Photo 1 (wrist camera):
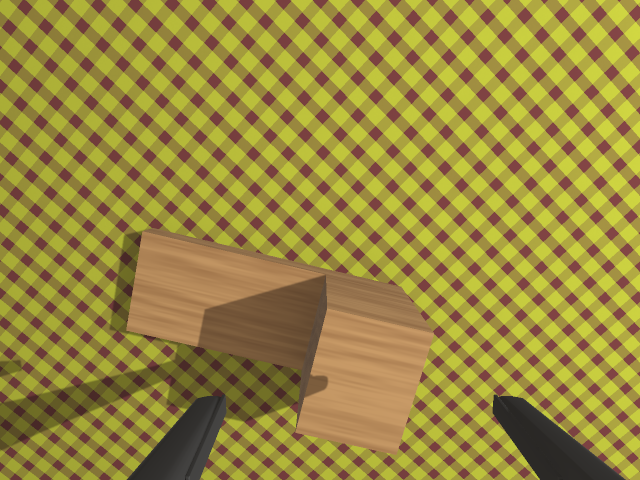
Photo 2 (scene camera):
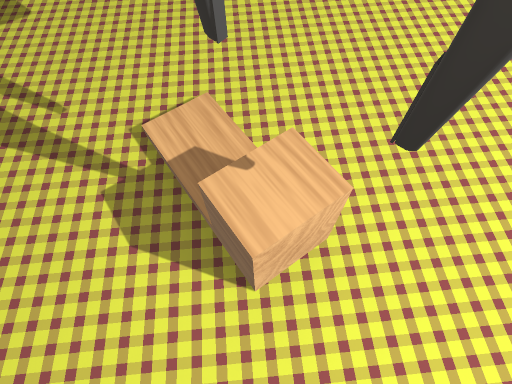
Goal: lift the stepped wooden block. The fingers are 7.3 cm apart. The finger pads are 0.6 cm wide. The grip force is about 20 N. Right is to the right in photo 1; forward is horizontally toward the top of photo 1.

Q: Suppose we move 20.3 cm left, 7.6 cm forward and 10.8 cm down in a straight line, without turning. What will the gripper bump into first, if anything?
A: The table
